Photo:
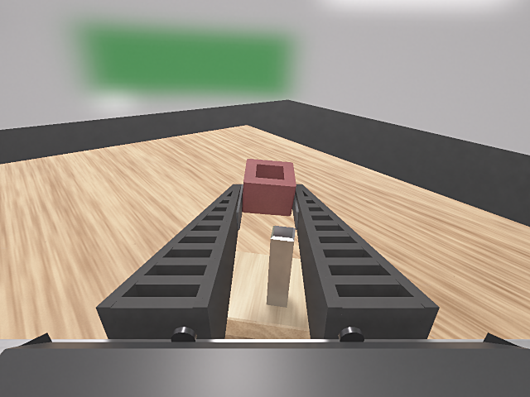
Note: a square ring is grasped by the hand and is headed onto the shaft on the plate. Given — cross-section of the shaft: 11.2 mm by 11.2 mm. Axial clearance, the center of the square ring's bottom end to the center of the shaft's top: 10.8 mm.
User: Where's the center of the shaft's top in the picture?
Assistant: (283, 231)
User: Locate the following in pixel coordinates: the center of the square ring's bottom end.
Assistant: (266, 200)
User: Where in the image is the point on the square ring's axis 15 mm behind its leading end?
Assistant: (269, 174)
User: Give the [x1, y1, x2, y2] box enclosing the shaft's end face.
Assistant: [272, 225, 293, 238]
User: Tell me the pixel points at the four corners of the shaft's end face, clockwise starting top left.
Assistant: (275, 225), (293, 227), (292, 238), (272, 236)
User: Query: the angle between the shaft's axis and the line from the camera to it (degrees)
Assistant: 56°
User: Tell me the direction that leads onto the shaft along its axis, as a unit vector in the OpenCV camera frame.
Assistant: [-0.05, 0.88, 0.47]
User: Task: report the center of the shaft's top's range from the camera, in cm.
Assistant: 14.1 cm
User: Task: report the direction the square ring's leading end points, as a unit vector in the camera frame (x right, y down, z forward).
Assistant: [-0.09, 0.82, 0.56]
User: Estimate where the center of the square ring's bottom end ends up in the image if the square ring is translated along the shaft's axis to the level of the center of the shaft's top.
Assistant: (265, 219)
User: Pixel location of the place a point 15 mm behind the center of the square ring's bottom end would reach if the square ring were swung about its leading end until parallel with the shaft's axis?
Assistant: (268, 173)
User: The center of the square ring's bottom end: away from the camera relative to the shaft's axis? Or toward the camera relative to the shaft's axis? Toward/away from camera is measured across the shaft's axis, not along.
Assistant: Away
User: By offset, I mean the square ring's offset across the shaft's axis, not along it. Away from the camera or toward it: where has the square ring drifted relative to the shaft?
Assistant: Away from it
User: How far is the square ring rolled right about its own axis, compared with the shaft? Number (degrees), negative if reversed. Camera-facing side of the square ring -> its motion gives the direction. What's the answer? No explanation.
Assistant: 8
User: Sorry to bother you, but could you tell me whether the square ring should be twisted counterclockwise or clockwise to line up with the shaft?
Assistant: Clockwise
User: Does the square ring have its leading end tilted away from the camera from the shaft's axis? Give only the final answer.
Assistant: Yes
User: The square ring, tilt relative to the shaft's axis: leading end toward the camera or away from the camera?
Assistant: Away
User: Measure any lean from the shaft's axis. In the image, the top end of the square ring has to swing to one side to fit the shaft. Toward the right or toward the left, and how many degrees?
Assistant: Toward the left, 3°
